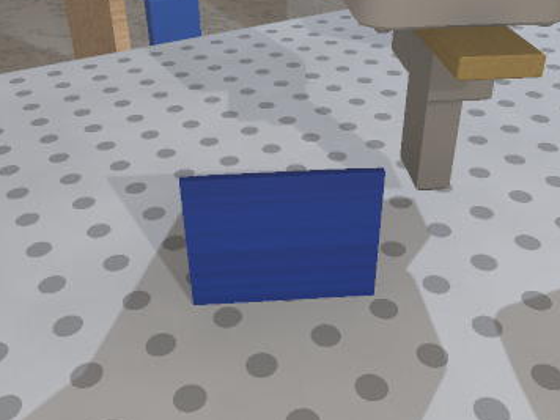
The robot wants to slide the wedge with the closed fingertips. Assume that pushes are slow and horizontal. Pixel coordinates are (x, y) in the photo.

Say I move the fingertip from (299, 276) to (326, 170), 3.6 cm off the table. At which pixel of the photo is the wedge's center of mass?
(277, 212)

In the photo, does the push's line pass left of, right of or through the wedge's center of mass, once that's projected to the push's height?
Right of it

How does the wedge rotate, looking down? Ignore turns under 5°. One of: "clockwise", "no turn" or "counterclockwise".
counterclockwise
